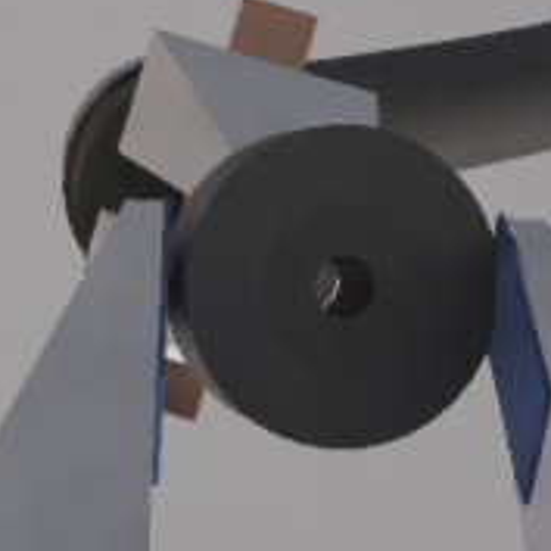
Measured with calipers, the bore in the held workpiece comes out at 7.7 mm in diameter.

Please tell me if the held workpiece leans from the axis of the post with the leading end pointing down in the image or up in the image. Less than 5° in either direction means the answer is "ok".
ok
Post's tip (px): [309, 282]
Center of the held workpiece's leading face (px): [311, 281]
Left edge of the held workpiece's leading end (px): [162, 282]
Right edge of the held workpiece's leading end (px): [455, 280]

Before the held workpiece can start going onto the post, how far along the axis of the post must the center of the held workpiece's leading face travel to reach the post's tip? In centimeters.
Hard to tell from nearly end-on: probably 0.00 to 2.00 cm. A look from the side would help.
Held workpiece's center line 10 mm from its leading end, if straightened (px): [325, 283]
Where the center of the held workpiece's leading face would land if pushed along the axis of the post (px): [308, 281]
